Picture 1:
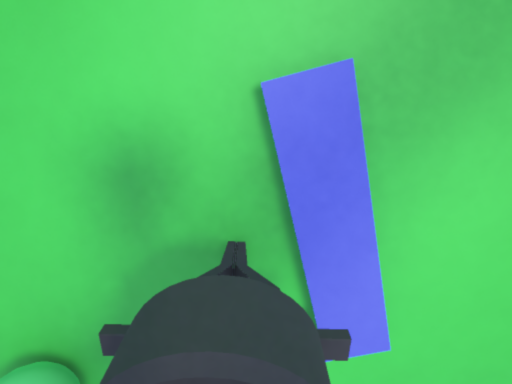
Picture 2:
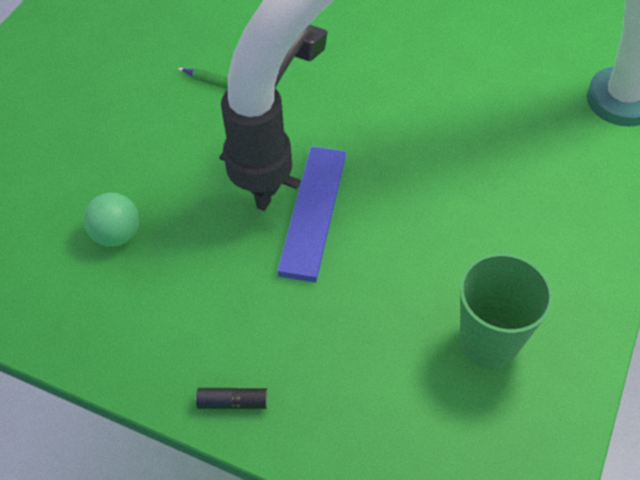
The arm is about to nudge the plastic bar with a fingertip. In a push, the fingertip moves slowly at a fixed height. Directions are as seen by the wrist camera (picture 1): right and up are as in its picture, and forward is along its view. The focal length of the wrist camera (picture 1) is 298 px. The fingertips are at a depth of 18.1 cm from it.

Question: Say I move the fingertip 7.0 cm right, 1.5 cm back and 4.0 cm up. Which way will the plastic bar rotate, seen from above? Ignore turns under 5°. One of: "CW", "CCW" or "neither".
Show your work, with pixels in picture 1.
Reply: The push goes from (236, 253) to (360, 186).
In picture 1, it goes mostly right.
The center of mass is at (334, 233).
The push's line passes above the center of mass.
Pushing right, above the center of mass, turns it clockwise.
Answer: CW

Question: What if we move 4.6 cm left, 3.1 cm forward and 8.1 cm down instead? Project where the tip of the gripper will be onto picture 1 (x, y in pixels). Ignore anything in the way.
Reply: (175, 358)

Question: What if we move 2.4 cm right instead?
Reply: (275, 253)

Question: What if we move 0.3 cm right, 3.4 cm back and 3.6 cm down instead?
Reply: (238, 339)
